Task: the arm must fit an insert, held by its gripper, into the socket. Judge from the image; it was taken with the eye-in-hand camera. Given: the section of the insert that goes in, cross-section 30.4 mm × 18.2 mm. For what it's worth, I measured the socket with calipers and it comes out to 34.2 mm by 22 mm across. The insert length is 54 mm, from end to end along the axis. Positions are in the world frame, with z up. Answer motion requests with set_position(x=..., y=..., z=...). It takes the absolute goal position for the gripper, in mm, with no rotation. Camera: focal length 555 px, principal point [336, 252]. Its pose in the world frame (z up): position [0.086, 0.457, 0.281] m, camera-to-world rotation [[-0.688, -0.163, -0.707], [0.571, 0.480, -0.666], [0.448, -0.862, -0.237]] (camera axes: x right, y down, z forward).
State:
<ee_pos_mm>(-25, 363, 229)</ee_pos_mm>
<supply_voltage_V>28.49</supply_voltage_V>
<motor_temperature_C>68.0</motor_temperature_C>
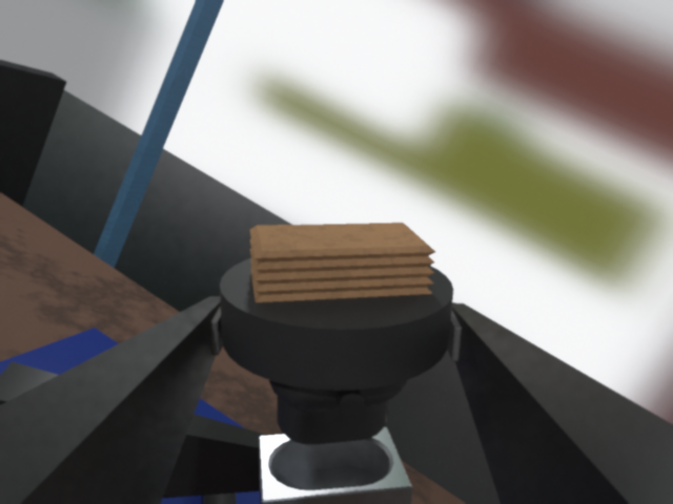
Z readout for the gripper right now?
229
